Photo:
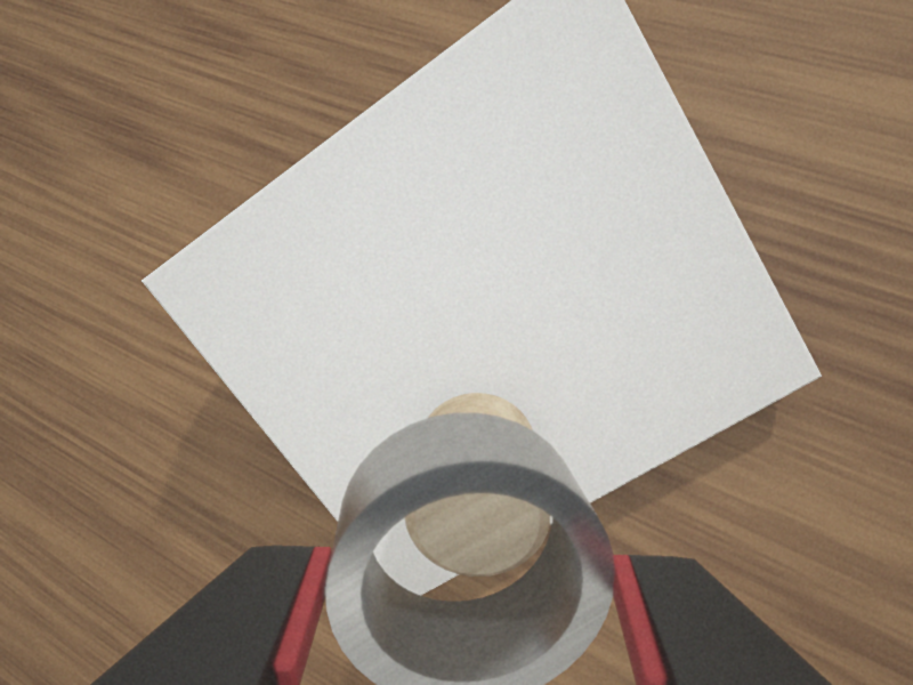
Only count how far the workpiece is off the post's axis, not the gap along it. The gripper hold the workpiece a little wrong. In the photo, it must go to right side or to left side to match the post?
Right side
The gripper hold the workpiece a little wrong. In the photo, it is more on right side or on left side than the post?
Left side
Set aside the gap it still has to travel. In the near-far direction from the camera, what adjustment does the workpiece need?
Move it farther from the camera.
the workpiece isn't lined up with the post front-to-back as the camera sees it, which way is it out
forward, toward the camera
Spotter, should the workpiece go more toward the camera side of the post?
No
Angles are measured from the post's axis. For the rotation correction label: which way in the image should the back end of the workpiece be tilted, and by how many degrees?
Left, 7°
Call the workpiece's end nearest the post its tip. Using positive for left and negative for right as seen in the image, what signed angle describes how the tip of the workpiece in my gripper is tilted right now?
7°
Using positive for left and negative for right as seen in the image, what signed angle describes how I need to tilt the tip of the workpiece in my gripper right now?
-7°
